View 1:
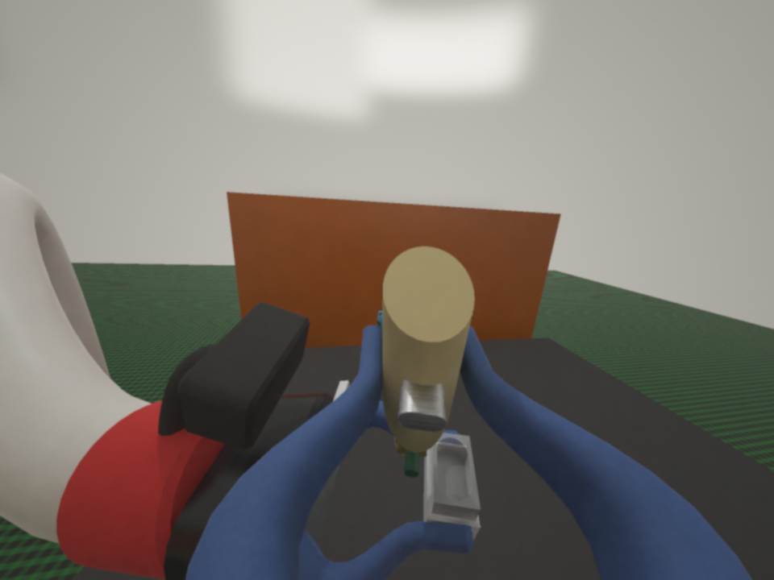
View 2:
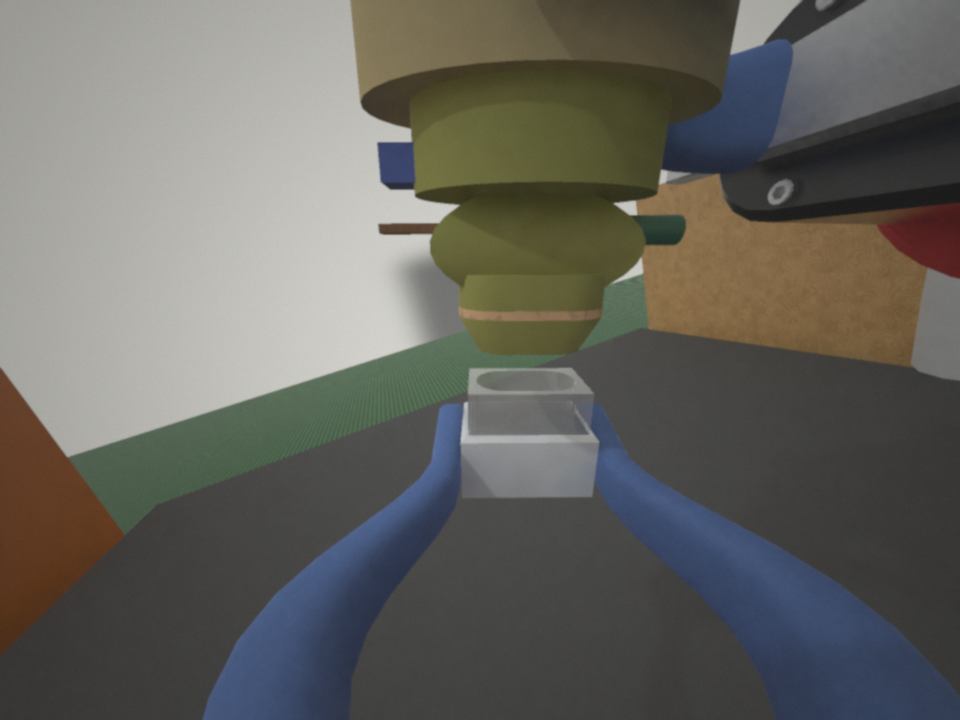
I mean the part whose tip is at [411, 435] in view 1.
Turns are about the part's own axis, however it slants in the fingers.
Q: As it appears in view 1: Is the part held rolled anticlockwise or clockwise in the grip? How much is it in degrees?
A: clockwise, 8 degrees
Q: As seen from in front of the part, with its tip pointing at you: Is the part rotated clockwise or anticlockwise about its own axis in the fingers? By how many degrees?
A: anticlockwise, 8 degrees
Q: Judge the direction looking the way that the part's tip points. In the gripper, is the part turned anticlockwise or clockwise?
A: clockwise
